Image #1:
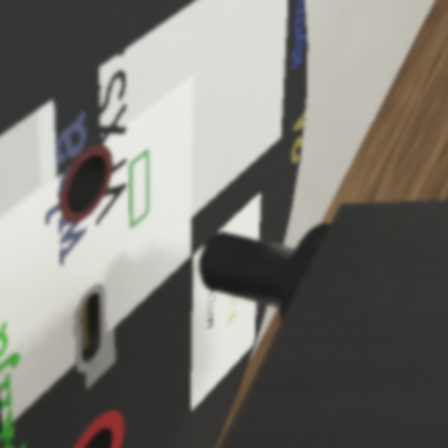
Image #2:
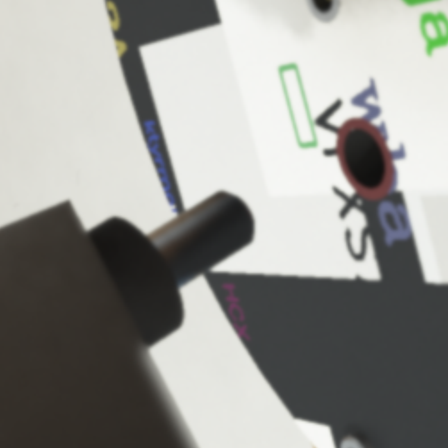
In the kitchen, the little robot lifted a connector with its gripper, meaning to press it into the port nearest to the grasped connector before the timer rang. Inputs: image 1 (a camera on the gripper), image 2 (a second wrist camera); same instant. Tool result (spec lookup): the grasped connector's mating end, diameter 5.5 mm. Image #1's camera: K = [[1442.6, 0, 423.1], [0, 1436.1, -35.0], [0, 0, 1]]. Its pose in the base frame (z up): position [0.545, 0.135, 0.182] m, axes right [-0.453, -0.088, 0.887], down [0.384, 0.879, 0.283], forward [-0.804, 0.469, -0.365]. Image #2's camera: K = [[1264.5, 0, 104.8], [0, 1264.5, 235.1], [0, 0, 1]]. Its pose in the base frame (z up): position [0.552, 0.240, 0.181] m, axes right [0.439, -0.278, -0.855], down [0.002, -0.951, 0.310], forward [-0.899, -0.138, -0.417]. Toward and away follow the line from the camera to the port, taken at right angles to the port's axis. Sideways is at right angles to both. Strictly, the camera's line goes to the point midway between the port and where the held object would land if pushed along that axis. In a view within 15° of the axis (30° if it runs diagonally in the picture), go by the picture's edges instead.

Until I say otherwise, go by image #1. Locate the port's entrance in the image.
(86, 183)

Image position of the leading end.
(210, 259)

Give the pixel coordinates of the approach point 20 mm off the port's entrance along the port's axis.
(259, 256)

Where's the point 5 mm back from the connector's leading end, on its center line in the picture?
(256, 270)

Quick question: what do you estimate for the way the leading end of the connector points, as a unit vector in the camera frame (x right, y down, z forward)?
[-0.89, -0.12, 0.44]

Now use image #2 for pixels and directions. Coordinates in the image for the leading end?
(240, 213)

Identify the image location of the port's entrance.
(364, 158)

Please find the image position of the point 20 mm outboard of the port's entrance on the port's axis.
(191, 222)

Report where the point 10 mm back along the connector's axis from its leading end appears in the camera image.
(151, 268)

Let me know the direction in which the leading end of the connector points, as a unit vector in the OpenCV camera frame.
[0.80, -0.47, 0.38]

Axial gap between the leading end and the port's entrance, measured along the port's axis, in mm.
17 mm

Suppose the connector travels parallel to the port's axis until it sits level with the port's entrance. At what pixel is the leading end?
(385, 159)

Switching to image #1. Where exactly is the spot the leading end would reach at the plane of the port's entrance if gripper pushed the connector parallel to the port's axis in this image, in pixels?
(66, 197)

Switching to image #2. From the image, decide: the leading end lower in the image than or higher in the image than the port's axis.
Lower

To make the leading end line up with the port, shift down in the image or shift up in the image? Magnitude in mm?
Up, 1 mm

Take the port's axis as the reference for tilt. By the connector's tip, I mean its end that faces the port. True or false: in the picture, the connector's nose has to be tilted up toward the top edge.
False

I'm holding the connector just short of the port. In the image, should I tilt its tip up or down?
Down

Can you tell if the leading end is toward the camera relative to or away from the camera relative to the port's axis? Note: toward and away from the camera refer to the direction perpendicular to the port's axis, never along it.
Toward

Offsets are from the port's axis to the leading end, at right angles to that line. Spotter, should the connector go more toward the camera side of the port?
No

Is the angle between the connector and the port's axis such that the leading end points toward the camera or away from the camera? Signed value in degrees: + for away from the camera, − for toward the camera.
-2

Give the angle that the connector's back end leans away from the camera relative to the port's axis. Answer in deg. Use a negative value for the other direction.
2
